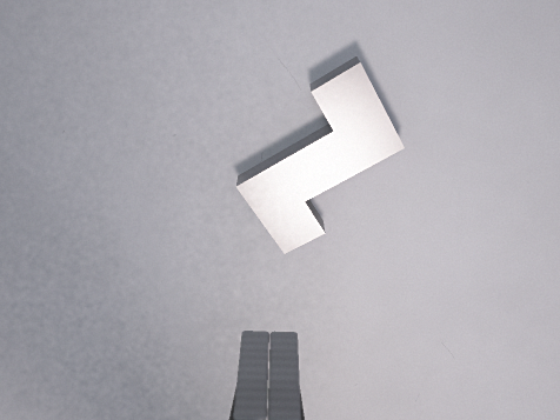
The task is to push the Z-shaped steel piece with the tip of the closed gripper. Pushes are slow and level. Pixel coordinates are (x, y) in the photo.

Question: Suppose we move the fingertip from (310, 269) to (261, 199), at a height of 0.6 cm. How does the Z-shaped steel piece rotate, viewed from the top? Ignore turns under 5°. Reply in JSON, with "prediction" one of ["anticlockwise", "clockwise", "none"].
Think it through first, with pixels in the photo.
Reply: In the photo, it goes mostly up.
The center of mass is at (317, 162).
The push's line passes left of the center of mass.
Pushing up, left of the center of mass, turns it clockwise.
Answer: {"prediction": "clockwise"}
